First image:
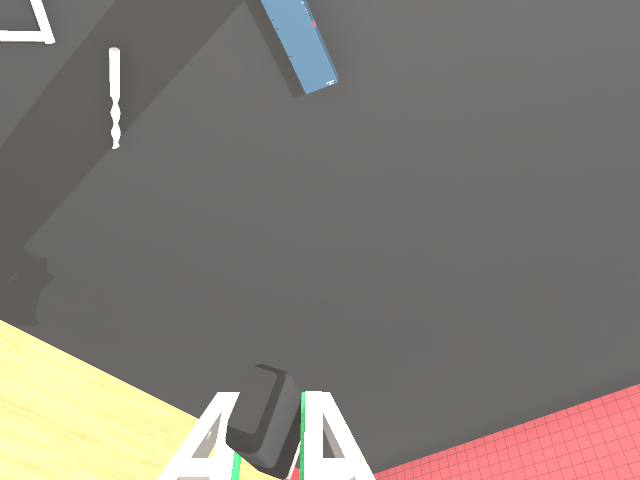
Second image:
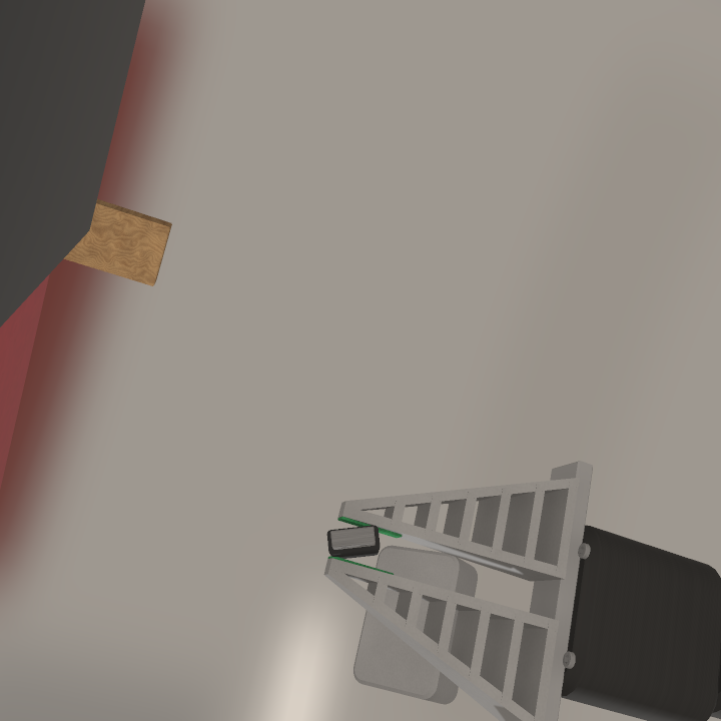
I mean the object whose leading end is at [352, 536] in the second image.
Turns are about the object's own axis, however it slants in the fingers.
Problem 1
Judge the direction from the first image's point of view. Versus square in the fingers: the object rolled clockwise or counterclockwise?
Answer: clockwise
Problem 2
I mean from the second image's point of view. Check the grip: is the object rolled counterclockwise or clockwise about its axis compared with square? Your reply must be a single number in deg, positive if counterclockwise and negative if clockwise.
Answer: 20
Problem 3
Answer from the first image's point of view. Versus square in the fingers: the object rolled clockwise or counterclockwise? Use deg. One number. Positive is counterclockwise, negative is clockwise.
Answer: -20
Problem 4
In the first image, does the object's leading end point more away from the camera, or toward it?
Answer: away
